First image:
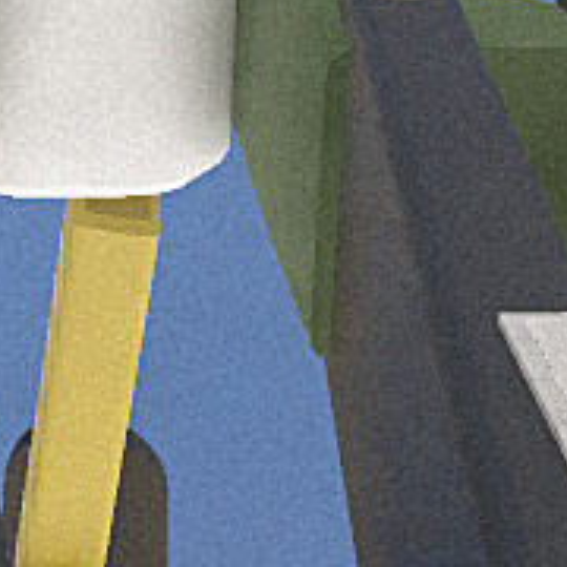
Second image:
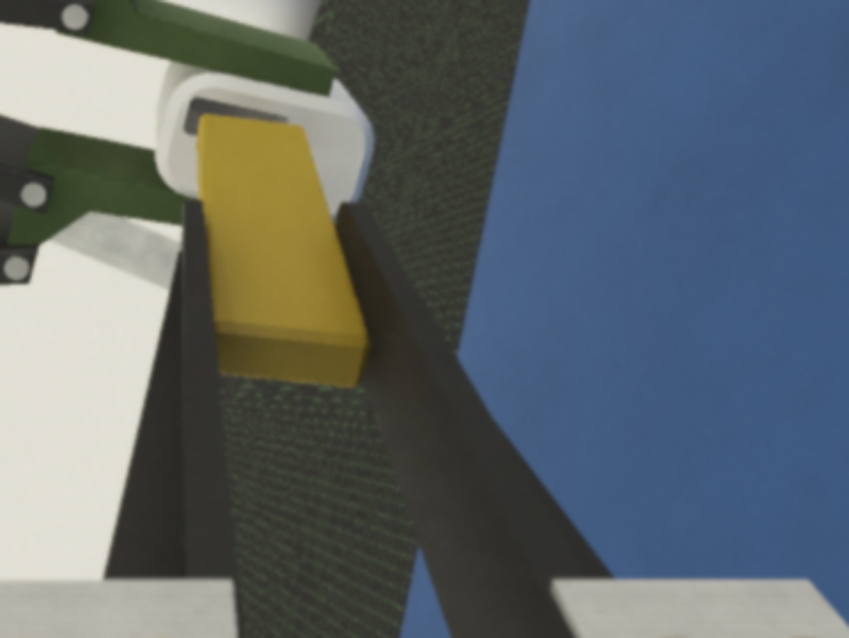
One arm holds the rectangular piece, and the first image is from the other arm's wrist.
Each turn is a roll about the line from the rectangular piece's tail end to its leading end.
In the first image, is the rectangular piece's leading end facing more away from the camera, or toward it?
toward

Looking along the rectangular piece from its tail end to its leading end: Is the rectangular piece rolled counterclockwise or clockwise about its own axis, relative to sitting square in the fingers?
clockwise

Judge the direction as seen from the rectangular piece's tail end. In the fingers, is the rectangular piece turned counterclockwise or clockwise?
clockwise
